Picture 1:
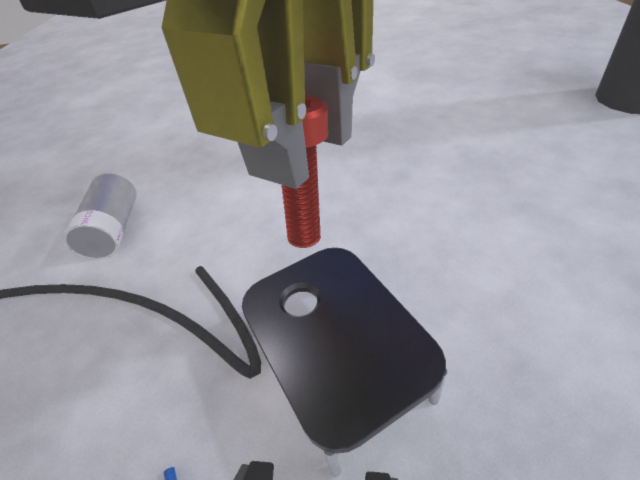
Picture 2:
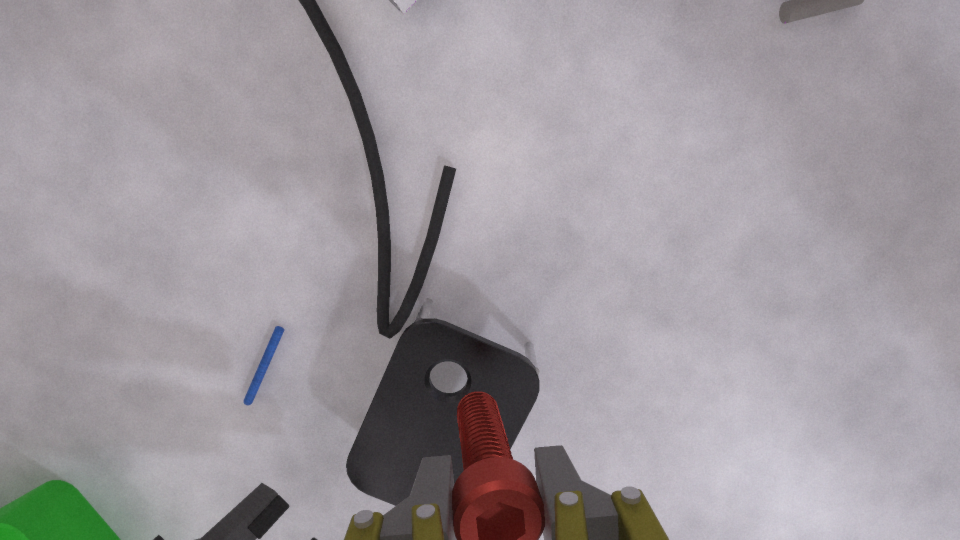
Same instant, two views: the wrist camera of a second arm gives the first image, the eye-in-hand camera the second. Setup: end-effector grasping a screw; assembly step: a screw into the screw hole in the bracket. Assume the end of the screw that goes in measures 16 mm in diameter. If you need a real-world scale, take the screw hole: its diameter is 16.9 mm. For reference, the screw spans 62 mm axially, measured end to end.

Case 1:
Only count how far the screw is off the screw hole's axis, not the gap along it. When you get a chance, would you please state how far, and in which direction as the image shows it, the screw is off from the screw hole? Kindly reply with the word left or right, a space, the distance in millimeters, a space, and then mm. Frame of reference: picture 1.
right 8.0 mm
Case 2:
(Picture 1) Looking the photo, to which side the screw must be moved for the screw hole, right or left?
Left
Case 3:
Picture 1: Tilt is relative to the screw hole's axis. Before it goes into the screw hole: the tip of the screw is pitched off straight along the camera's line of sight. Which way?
Toward the lens
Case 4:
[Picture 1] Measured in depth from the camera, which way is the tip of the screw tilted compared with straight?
Toward the camera
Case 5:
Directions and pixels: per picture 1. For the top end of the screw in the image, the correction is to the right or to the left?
left
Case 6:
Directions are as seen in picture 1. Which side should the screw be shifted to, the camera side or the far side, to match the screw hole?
The camera side, 11.4 mm.
